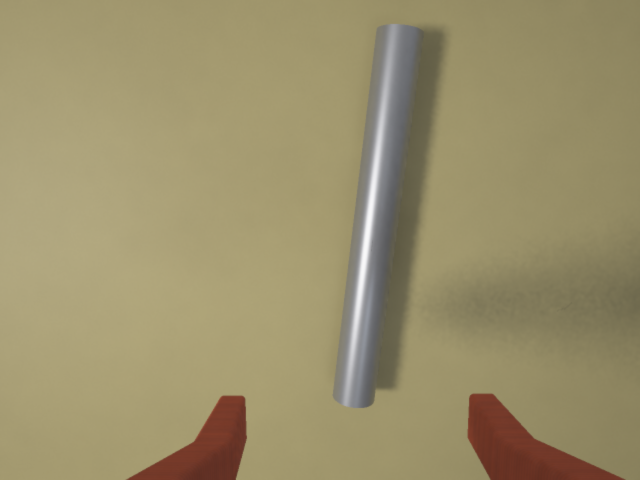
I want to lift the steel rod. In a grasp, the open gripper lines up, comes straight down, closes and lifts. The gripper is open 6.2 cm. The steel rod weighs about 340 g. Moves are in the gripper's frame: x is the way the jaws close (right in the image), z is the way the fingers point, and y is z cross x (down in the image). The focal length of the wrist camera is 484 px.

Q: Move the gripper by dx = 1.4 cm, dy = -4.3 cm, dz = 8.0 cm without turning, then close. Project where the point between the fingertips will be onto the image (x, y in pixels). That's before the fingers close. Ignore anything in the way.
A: (377, 226)

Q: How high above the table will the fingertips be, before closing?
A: 0.7 cm

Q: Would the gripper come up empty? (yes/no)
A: no

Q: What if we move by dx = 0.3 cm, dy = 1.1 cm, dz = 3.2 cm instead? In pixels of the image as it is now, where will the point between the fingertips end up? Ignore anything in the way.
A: (357, 400)

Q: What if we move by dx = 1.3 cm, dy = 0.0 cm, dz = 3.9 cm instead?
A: (383, 360)

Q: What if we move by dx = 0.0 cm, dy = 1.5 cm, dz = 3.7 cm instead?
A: (349, 404)

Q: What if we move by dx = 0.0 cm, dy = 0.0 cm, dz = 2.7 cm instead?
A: (350, 375)

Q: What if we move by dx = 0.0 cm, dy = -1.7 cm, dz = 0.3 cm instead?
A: (356, 356)
